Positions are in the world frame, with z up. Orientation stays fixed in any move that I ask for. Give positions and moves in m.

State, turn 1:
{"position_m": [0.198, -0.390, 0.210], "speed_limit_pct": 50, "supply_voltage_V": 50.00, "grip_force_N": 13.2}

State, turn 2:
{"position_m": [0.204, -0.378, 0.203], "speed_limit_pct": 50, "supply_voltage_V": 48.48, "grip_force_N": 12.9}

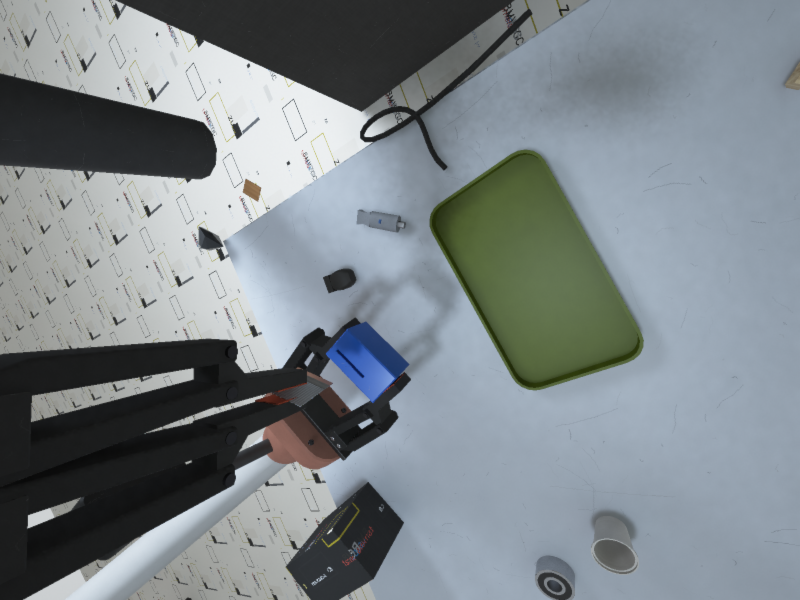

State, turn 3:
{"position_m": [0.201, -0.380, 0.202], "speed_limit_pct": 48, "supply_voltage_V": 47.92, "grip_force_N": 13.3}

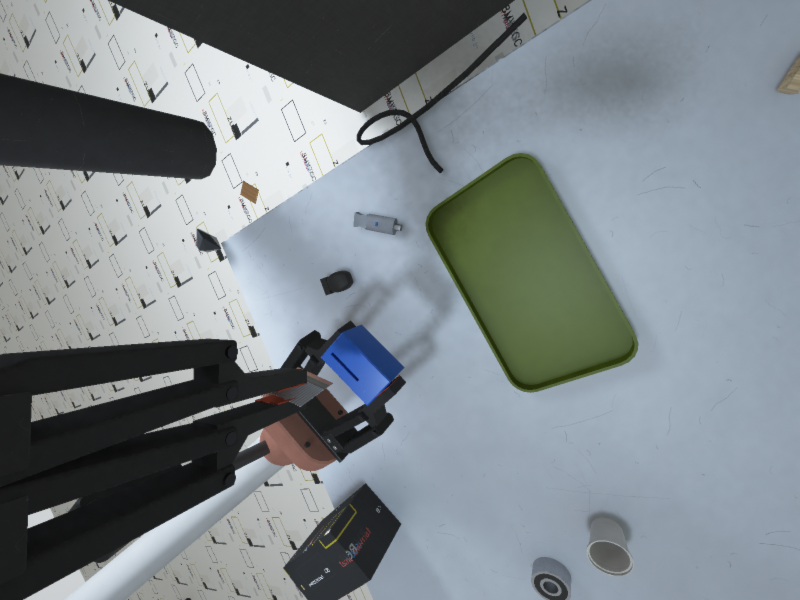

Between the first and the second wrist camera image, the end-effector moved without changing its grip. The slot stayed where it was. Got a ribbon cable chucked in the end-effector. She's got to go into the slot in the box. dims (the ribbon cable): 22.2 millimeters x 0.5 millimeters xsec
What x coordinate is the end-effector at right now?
0.201
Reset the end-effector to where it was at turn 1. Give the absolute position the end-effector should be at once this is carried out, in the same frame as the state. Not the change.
[0.198, -0.390, 0.210]
